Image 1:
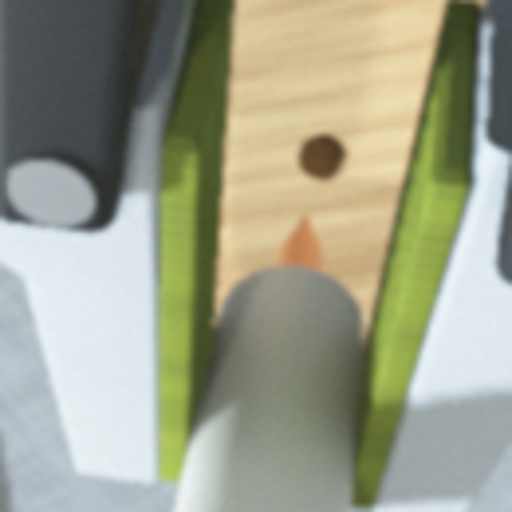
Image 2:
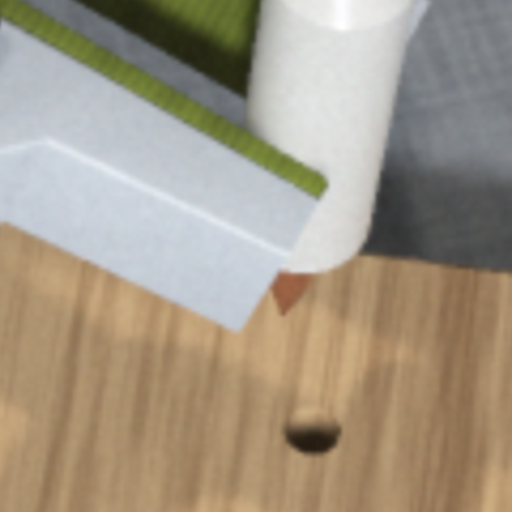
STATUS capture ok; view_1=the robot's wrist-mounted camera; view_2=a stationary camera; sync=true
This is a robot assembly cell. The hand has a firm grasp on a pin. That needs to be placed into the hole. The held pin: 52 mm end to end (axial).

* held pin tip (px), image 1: (306, 218)
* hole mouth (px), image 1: (322, 157)
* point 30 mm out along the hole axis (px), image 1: (299, 327)
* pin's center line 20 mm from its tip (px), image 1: (285, 361)
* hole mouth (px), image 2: (312, 430)
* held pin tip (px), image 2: (283, 312)
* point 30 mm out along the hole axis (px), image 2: (330, 243)
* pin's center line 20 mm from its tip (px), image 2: (305, 185)
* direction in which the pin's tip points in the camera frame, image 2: [-0.06, 0.51, 0.86]
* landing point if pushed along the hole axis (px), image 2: (274, 423)
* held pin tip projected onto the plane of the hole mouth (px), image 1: (319, 124)

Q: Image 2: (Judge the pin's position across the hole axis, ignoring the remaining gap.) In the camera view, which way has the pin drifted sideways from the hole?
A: To the left

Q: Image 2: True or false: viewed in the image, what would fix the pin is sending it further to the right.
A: True

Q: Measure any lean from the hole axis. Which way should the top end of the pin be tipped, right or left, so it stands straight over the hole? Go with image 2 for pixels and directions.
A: It should be tipped left.

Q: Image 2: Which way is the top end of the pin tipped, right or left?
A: It's tipped right.
